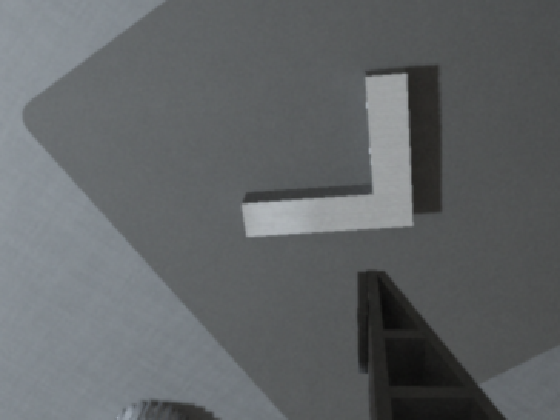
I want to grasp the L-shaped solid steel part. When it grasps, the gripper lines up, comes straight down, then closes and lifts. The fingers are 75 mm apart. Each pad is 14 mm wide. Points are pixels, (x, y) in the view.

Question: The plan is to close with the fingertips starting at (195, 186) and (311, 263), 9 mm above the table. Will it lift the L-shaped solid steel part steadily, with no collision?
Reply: No
